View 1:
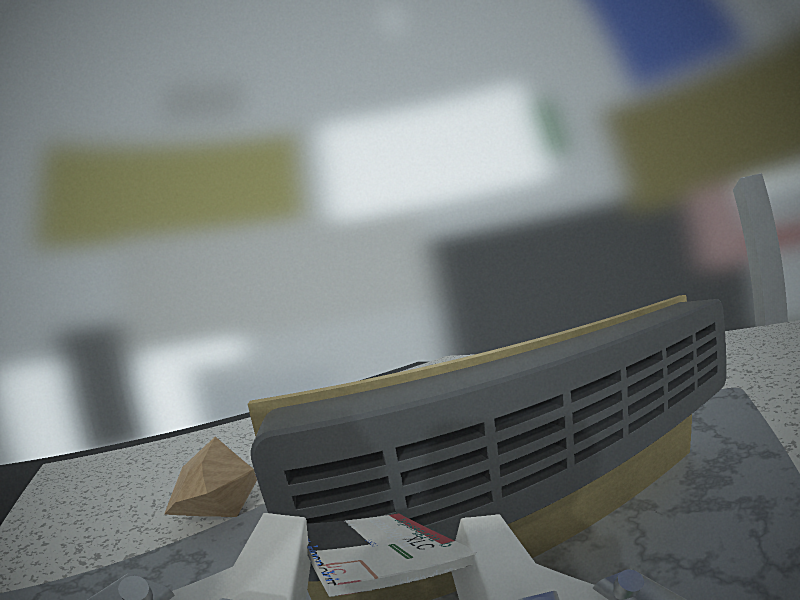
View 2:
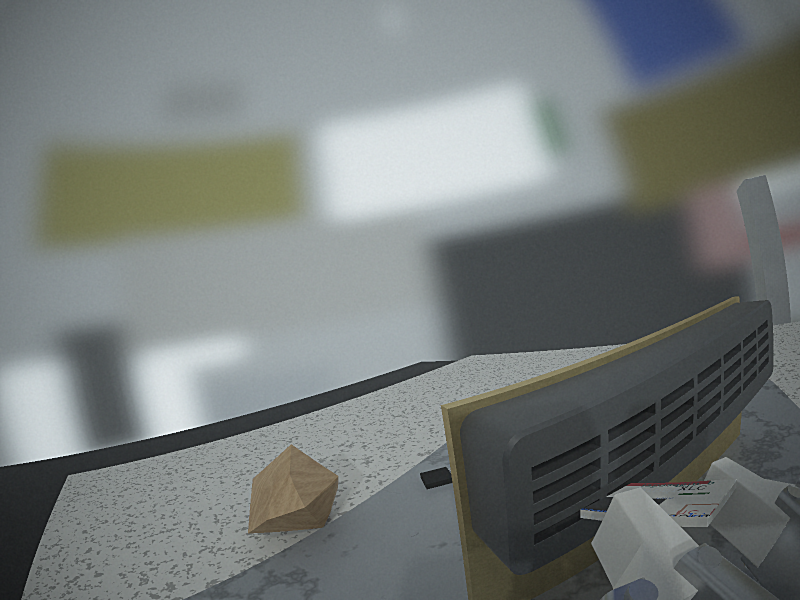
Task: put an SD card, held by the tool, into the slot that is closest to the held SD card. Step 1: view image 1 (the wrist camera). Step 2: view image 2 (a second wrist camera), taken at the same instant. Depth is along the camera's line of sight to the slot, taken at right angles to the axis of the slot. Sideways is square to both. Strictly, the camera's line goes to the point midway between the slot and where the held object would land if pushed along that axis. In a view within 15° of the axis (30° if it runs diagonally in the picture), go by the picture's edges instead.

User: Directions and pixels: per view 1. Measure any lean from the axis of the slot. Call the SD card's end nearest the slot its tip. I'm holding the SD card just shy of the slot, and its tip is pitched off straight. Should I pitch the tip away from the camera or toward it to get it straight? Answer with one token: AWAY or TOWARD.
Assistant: TOWARD

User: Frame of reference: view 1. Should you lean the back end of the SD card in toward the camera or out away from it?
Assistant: away

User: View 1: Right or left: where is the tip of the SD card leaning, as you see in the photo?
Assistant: left

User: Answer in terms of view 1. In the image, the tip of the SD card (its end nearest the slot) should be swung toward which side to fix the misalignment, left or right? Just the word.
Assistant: right

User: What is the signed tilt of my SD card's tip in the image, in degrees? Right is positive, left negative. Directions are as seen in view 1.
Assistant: -12°

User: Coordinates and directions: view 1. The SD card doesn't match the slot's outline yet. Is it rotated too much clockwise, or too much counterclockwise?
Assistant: It's rotated too much clockwise.

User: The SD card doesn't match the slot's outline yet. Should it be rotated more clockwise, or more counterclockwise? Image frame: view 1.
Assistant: It should be rotated more counterclockwise.
